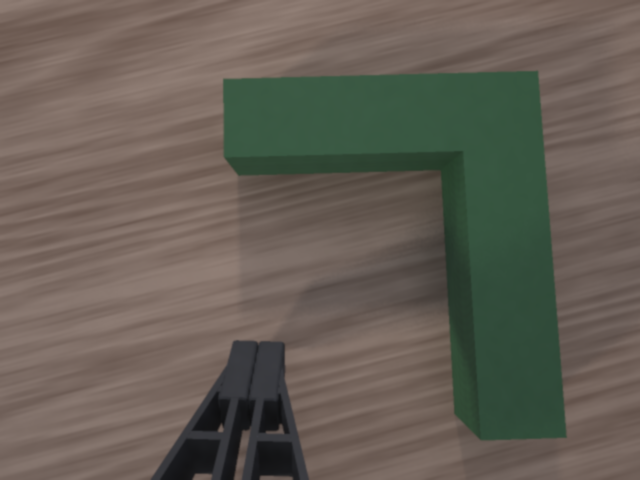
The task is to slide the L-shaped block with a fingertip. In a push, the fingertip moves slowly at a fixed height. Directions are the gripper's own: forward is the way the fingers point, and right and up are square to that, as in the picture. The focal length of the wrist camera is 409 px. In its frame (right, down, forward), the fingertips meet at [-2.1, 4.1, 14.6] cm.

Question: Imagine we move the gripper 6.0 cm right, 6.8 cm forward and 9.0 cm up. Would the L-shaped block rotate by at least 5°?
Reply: Yes.
